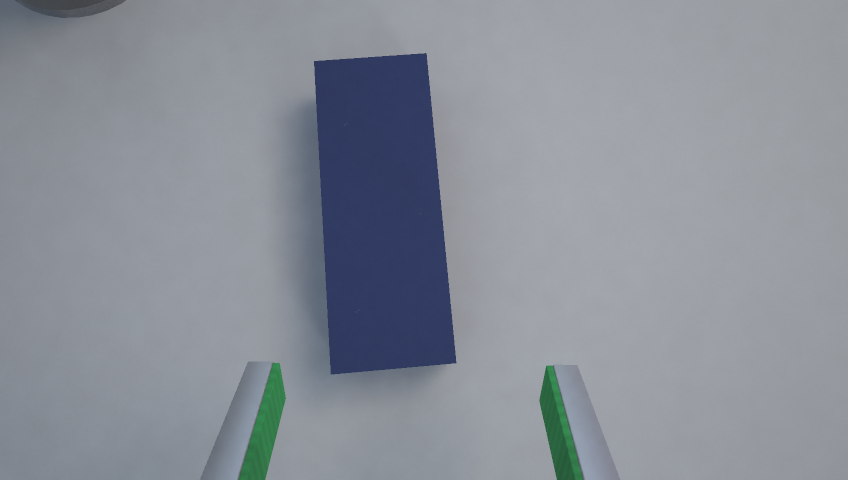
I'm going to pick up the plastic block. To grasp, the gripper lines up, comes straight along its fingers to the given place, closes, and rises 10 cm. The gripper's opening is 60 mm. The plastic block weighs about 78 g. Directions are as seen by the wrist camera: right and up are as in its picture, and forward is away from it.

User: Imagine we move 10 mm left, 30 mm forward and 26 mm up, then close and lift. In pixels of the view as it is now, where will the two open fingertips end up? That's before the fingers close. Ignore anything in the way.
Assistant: (274, 262) and (484, 265)

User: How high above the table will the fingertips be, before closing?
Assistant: 32 mm

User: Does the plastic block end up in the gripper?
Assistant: No
